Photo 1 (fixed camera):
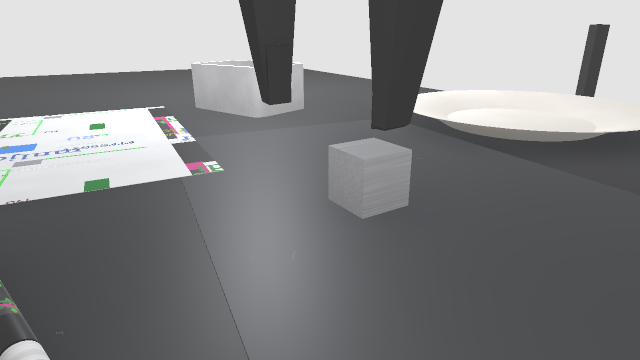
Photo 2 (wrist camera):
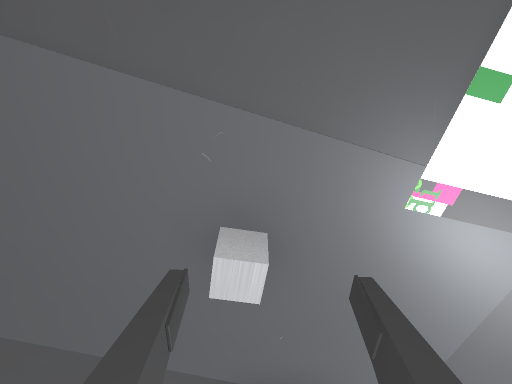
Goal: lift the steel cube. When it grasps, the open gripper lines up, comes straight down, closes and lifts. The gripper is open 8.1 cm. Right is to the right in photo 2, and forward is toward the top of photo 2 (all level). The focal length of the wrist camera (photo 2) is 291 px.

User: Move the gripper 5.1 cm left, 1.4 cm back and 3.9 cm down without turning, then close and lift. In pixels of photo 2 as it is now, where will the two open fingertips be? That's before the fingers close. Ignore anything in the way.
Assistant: (125, 253) and (251, 258)

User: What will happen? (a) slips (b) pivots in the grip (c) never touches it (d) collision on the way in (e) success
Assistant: d
